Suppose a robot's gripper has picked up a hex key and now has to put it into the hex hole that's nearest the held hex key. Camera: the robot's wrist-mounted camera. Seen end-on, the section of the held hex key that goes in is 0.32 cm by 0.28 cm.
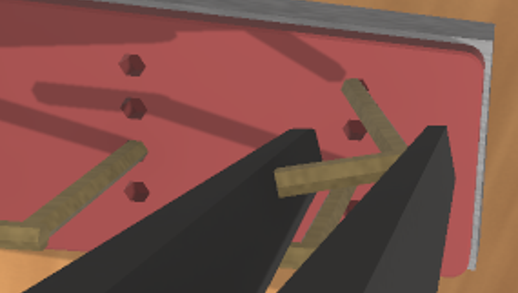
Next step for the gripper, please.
Tilt the hex key's tail end 17° to the left, pivoting on its leading end. Roll it 10° clockwise, as seen from its tail end. Move the hex key 1.1 mm toward the bottom of the picture. Then guide it straight in.
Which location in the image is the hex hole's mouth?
(356, 89)
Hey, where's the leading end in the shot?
(352, 87)
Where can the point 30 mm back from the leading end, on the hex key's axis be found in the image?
(391, 144)
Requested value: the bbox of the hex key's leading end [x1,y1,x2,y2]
[341, 77, 363, 98]
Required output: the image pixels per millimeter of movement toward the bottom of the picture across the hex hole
6.8
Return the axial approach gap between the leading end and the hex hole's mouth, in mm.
4.2 mm
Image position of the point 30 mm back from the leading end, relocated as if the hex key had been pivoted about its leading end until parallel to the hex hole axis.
(310, 146)
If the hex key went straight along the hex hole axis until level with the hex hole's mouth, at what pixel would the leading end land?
(357, 81)
